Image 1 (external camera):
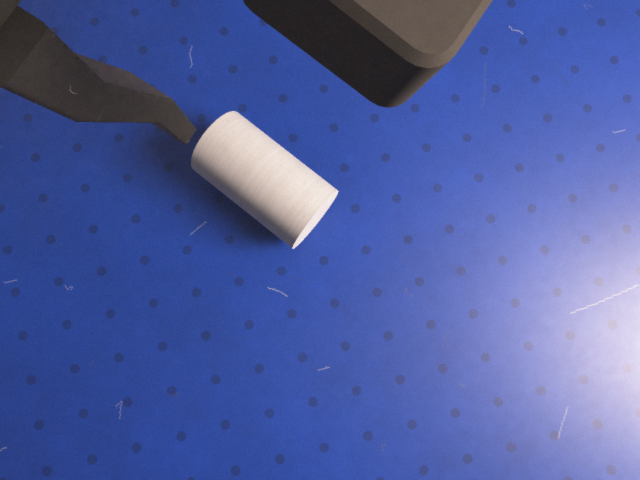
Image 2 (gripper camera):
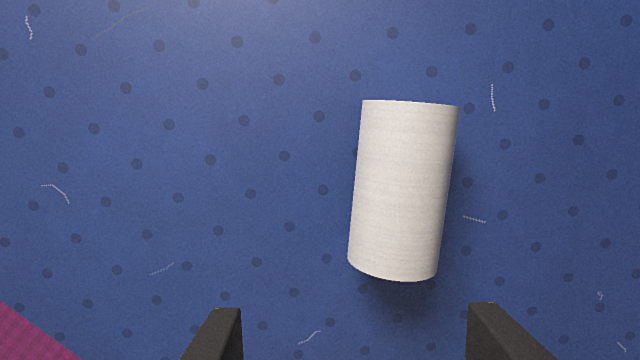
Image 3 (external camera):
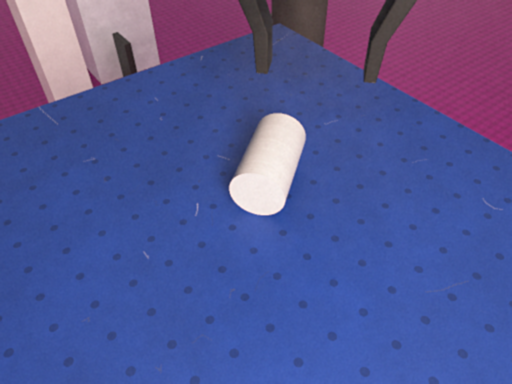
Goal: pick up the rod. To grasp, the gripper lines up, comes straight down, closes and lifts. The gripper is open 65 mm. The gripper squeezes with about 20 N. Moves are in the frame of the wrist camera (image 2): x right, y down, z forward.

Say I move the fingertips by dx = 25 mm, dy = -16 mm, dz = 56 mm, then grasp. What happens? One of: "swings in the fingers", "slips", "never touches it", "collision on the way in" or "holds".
holds
